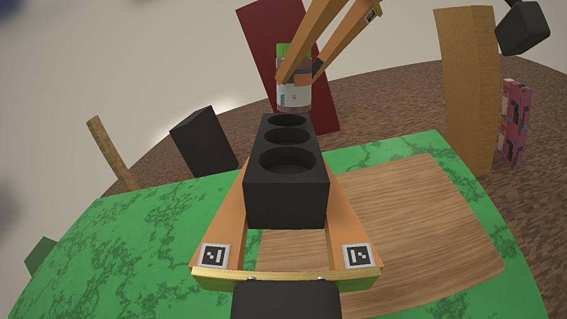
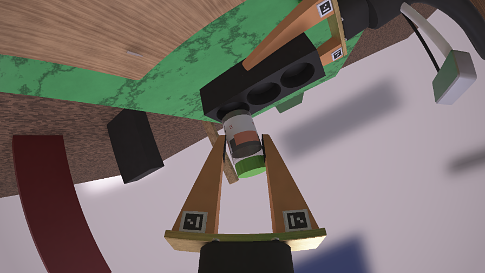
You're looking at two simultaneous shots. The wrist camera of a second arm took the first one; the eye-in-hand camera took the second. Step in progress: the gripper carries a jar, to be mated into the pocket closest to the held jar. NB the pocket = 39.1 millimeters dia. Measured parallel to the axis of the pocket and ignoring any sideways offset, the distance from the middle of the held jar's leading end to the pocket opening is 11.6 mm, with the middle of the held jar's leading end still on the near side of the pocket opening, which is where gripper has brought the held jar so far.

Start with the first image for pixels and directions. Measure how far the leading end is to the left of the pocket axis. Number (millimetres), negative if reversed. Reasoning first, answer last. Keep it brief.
Leading end at (294, 110), pocket at (287, 119)
Gap along the axis ≈ 11.6 mm
Pushed straight in, it lands at (293, 121)
Its miss has a component of 6.7 px to the right
Scale that way ≈ 1.01 px/mm
Offset = 6.7 / 1.01 = 6.6 mm
So: -6.6
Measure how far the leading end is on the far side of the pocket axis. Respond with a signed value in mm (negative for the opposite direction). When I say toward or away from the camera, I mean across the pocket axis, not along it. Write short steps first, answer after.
The first image: leading end at (294, 110), pocket at (287, 119)
The second image: leading end at (235, 116), pocket at (233, 112)
Let g be the gap along the axis, d the offset away from the first image's camera, and s the offset to the right in the first image
s ≈ 6.6 mm
In the first image it looks 9.5 mm out along the axis: 0.95 g + 0.31 d = 9.5
In the second image it looks 1.3 mm across the axis (right is positive): -0.9 d - 0.43 s = 1.3
Solving: g = 11.5 mm, d = -4.6 mm
So: -4.6
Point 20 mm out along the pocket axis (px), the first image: (287, 100)
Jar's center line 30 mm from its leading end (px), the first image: (294, 79)
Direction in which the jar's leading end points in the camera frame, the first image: [0.01, 0.87, 0.49]
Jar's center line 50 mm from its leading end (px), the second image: (249, 159)
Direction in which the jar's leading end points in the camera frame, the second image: [-0.28, -0.88, 0.38]
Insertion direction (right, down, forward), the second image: [-0.26, -0.88, 0.39]
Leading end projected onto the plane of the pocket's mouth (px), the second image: (233, 108)
